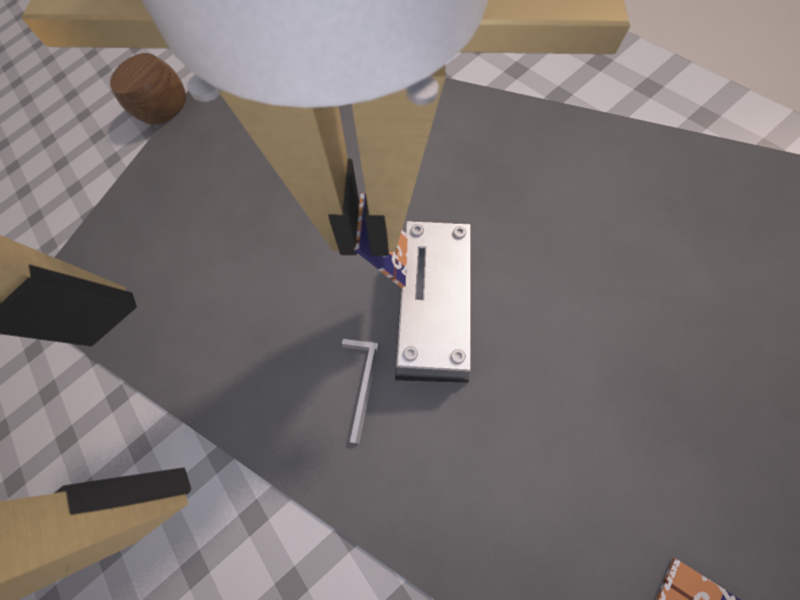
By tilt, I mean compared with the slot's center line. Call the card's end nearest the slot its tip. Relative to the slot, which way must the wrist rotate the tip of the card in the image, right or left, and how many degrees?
Left, 30 degrees
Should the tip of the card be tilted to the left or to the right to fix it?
The tip should be tilted to the left.
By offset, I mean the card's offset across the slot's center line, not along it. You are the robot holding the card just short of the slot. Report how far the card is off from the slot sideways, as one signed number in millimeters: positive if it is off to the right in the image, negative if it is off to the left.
-7.0 mm
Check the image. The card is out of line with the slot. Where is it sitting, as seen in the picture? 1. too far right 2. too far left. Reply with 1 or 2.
2
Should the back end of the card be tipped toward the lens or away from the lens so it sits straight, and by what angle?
Toward the lens, 3°
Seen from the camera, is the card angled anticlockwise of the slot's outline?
Yes
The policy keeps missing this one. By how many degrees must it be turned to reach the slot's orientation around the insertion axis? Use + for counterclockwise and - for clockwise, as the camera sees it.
-2°
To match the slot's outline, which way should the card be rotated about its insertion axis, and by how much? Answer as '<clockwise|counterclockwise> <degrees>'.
clockwise 2
